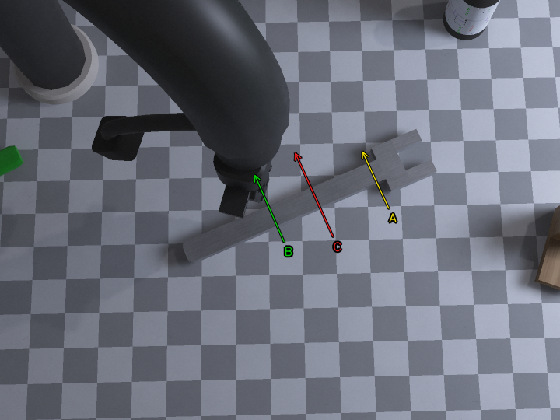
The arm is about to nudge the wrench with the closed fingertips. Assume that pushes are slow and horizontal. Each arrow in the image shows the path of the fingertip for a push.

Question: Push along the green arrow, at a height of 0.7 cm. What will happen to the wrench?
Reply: It slides, and turns clockwise by about 30° (seen from above).
